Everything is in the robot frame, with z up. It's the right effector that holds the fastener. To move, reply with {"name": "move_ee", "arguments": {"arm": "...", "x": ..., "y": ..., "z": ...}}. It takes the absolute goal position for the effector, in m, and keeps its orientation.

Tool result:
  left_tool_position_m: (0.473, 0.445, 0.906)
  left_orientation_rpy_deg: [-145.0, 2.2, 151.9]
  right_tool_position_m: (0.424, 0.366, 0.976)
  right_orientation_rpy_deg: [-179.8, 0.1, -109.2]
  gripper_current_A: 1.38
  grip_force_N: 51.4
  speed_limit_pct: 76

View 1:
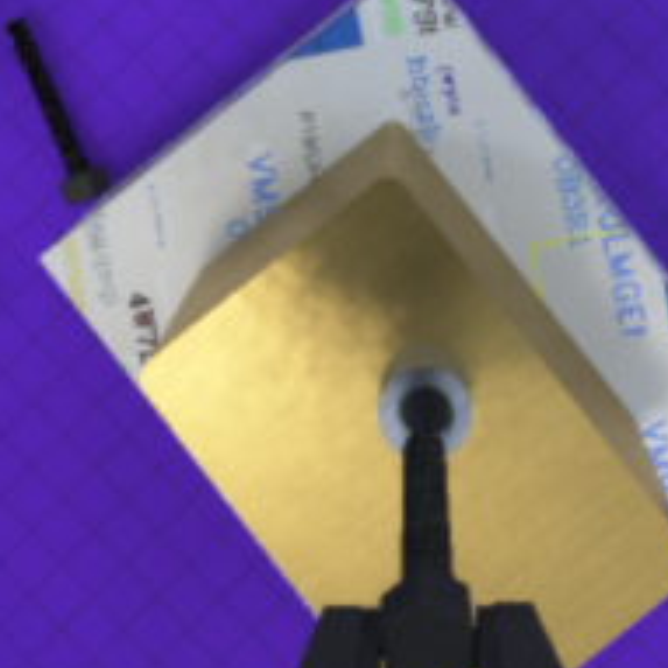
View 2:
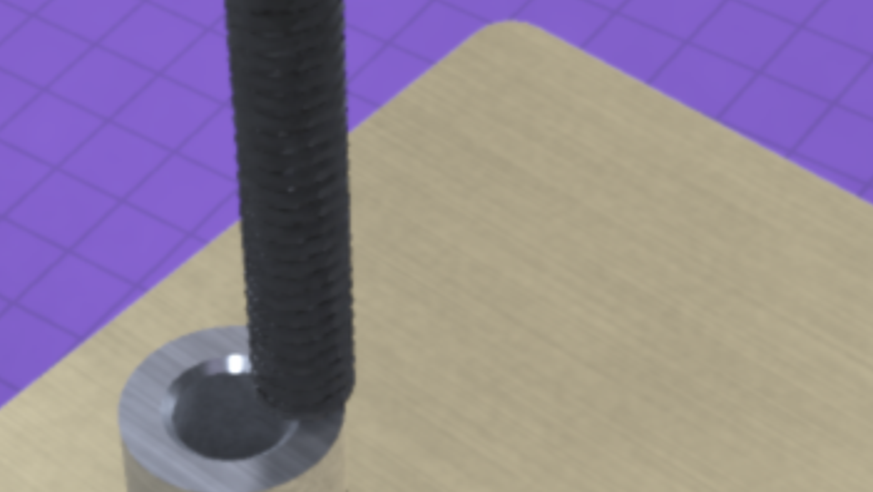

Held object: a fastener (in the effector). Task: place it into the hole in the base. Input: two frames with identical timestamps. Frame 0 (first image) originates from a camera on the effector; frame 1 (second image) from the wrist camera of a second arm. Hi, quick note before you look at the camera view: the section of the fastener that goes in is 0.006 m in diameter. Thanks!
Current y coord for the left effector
0.445
